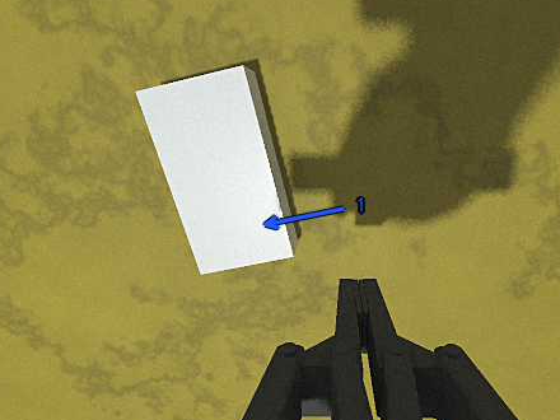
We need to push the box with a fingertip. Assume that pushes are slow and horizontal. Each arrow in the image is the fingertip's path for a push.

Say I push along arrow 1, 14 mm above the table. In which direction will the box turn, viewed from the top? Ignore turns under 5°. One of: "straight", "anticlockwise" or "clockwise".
clockwise
